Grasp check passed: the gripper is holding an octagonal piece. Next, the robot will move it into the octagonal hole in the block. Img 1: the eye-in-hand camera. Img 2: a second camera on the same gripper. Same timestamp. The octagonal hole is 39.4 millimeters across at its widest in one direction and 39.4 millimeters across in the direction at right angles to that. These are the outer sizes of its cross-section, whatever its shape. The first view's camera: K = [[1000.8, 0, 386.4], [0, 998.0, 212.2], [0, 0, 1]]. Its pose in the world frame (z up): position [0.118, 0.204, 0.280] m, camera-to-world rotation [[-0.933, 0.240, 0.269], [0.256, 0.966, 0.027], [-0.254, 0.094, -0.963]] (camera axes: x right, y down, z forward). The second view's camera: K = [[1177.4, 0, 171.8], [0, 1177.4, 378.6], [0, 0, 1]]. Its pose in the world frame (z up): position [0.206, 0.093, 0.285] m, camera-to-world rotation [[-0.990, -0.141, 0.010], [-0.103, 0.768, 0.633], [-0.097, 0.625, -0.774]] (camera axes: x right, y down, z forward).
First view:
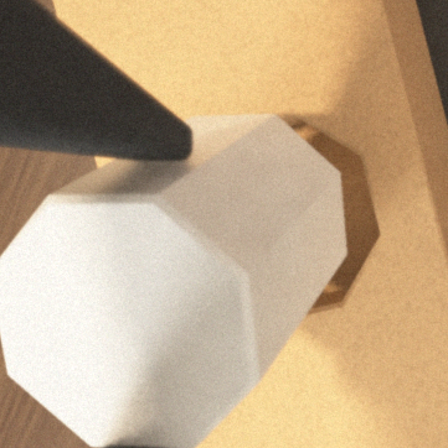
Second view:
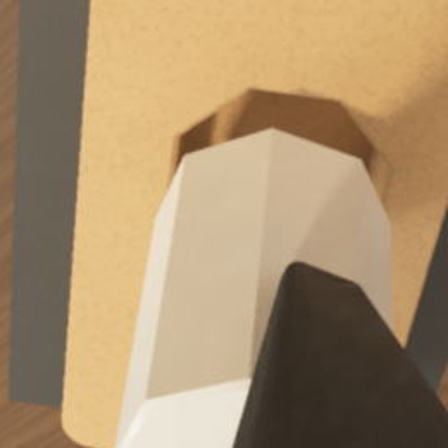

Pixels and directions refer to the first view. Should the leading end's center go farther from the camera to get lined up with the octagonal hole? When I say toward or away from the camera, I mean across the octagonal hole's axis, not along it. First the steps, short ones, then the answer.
The first view: leading end at (246, 213), octagonal hole at (279, 218)
The second view: leading end at (272, 218), octagonal hole at (276, 192)
Let g be the gap along the axis, d the offset away from the first view's camera, and s the offset downward in the first view
s ≈ -2.6 mm
In the first view it looks 5.8 mm out along the axis: 0.37 g + 0.93 d + 0.02 s = 5.8
In the second view it looks 4.6 mm out along the axis: 0.5 g - 0.1 d + 0.86 s = 4.6
Solving: g = 13.8 mm, d = 0.8 mm
Answer: No
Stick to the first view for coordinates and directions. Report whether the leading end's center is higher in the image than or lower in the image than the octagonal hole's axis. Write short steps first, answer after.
Leading end at (246, 213), octagonal hole at (279, 218)
Gap along the axis ≈ 13.9 mm
Pushed straight in, it lands at (273, 206)
Its miss has a component of 12.7 px up in the image
Scale that way ≈ 4.87 px/mm
Offset = 12.7 / 4.87 = 2.6 mm
Answer: Higher
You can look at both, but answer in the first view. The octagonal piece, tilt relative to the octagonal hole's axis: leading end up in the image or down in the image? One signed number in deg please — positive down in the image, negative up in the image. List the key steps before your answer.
Leading end at (246, 213)
50 mm back along its center line: (135, 314)
If it were straight, that would be at (111, 246)
The difference has a component of 73.0 px down in the image
At about 6.92 px/mm, that's 73.0 / 6.92 = 10.5 mm
Its rear end leans asin(10.5 / 50) = 12° that way, so its leading end points up in the image
Answer: -12
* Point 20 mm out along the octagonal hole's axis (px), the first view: (241, 228)
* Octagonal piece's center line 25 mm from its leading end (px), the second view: (263, 322)
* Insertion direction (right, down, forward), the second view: [0.10, -0.63, 0.77]
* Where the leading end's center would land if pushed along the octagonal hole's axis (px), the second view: (274, 179)
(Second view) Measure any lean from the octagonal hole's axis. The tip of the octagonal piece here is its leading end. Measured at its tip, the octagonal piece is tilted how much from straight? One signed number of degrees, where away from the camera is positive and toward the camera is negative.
-12°
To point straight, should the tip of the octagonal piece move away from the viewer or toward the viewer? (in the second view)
away
